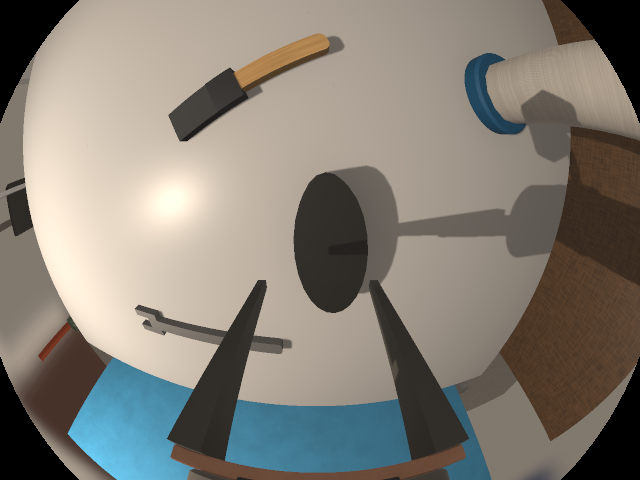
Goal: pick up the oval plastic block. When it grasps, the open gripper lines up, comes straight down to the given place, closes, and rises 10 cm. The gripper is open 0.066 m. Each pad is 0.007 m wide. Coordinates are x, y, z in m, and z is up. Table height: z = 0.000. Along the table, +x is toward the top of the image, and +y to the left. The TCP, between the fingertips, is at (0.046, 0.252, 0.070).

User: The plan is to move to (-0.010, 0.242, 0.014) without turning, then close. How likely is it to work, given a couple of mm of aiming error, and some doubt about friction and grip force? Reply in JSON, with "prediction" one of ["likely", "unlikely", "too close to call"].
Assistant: {"prediction": "too close to call"}
